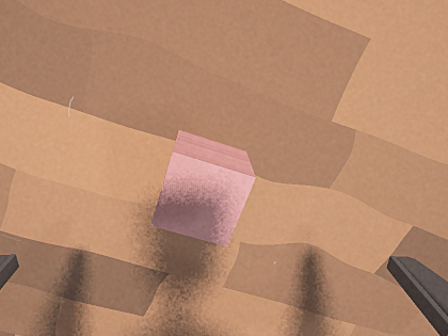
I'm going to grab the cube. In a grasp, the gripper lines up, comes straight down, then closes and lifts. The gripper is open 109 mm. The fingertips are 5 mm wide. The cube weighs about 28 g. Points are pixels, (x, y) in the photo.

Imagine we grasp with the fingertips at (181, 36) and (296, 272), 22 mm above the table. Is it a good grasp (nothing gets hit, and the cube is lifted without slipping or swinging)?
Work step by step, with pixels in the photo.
Way in: clear.
The fingers overlap it by 10 mm from their tips.
They meet a corner or a slope.
That's too steep for friction to hold.
Answer: No
